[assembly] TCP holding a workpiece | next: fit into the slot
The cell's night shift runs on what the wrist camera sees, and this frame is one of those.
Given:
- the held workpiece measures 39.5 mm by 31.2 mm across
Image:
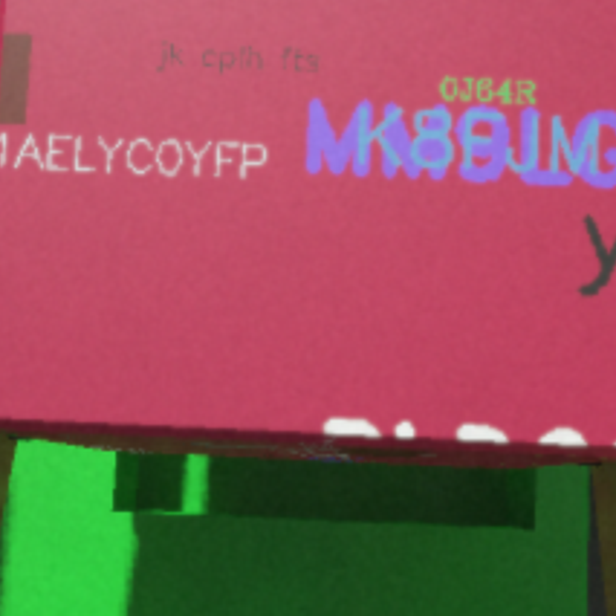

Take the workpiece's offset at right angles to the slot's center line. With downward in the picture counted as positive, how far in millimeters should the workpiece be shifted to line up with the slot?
+4.2 mm
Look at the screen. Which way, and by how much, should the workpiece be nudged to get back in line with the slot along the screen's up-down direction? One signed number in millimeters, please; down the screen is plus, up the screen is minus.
+4.2 mm
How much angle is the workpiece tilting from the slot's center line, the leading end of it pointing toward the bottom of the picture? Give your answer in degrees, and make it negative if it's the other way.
0
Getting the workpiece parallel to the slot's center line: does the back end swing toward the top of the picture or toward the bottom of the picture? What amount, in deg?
0°
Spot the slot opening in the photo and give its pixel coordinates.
[331, 350]
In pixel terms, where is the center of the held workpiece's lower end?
[314, 300]
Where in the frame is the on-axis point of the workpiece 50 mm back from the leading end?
[314, 205]
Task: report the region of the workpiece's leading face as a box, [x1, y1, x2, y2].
[111, 143, 511, 462]
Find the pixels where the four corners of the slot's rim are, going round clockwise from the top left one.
[134, 177], [541, 196], [535, 530], [111, 511]
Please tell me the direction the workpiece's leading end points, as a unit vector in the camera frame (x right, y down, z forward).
[-0.01, 0.17, 0.99]
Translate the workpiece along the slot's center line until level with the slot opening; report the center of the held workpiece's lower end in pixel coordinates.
[314, 310]
